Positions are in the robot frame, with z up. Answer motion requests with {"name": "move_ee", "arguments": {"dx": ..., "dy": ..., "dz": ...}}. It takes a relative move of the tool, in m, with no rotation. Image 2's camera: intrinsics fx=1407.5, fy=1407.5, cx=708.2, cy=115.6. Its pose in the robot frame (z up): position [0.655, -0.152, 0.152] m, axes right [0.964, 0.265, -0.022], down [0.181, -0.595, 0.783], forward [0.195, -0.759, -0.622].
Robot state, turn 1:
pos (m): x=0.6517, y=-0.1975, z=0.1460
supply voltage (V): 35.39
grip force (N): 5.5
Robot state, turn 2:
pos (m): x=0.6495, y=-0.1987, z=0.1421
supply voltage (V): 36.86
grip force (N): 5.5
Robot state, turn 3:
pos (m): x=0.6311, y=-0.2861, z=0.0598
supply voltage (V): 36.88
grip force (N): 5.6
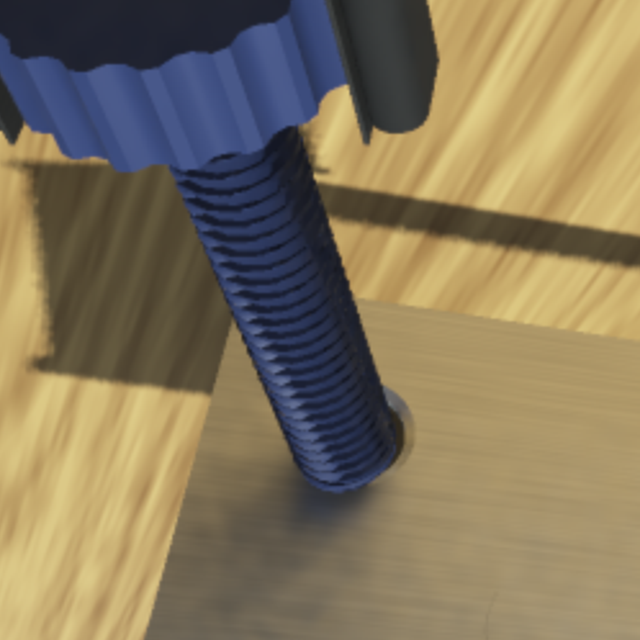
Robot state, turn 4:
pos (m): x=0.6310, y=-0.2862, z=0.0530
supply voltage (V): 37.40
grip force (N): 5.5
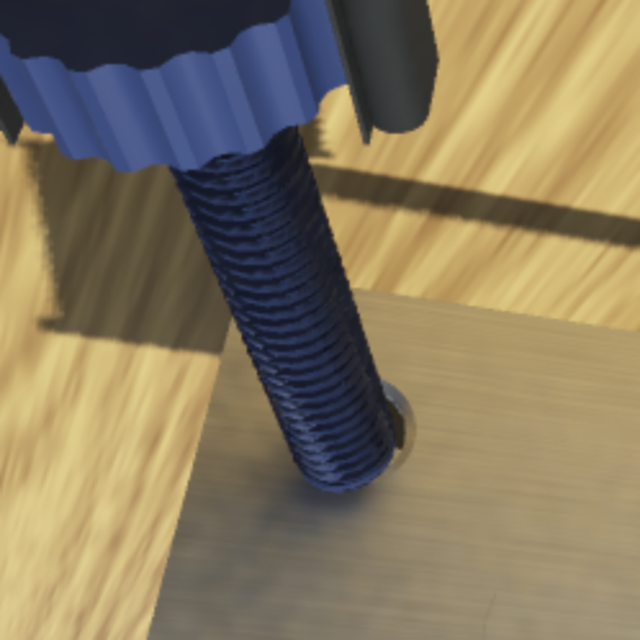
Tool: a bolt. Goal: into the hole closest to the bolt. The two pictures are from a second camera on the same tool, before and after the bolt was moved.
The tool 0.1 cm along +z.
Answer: {"name": "move_ee", "arguments": {"dx": 0.0000, "dy": 0.0000, "dz": 0.0010}}

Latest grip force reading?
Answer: 5.5 N
